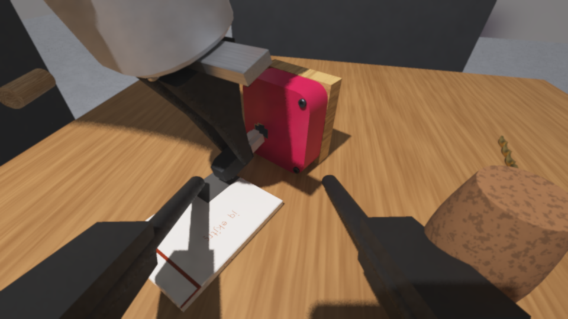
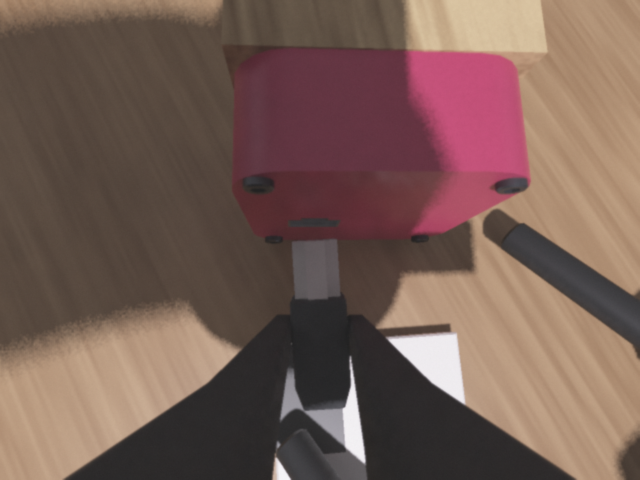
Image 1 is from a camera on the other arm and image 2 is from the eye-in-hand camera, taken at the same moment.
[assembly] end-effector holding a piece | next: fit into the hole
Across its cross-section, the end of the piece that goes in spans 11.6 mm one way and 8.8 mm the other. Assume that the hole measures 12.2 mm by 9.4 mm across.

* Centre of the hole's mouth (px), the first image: (261, 131)
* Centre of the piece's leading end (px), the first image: (257, 135)
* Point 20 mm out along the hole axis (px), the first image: (242, 143)
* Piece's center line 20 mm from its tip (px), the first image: (240, 152)
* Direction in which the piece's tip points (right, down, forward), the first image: [0.56, -0.64, 0.52]
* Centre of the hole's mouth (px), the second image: (313, 223)
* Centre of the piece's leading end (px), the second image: (314, 239)
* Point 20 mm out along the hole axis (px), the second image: (314, 300)
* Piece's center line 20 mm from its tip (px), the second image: (319, 315)
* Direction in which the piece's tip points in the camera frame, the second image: [-0.06, -1.00, -0.01]
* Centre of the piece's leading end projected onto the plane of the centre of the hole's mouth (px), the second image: (314, 225)
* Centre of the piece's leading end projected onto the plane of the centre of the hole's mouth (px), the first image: (261, 133)

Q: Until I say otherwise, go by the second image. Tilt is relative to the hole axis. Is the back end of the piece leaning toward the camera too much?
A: No

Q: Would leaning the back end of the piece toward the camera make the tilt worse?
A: No

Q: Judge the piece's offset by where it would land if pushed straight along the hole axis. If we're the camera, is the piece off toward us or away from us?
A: away from us

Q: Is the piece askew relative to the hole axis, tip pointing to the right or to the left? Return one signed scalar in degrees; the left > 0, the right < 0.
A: 3

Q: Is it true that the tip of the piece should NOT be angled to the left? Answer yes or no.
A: yes
